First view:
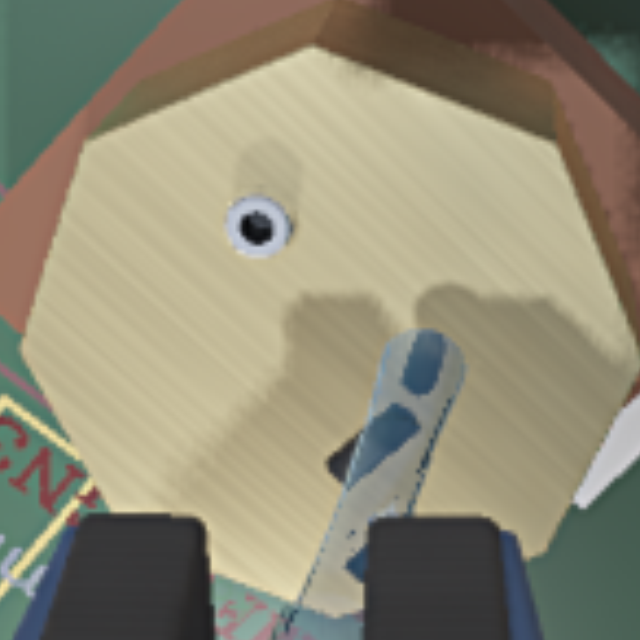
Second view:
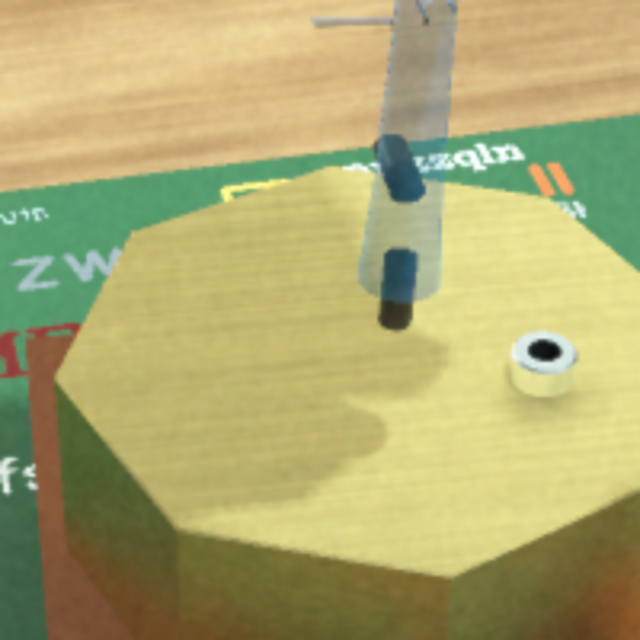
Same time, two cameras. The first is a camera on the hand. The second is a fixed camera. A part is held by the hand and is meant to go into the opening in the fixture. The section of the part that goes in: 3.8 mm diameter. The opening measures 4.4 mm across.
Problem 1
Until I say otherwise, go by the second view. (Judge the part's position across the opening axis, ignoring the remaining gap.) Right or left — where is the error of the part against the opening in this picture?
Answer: Left
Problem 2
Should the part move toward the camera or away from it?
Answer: away
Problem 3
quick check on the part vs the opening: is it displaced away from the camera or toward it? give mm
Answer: toward the camera, 14.8 mm
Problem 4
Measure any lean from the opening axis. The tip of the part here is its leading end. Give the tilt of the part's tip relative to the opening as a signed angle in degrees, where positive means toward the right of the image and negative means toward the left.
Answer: -2°
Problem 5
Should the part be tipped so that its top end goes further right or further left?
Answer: left
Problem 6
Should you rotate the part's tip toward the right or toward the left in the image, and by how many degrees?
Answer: Toward the right, 2°
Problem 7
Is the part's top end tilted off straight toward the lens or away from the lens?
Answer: Away from the lens, 5 degrees.
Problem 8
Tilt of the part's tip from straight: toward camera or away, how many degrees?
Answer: Toward, 5°
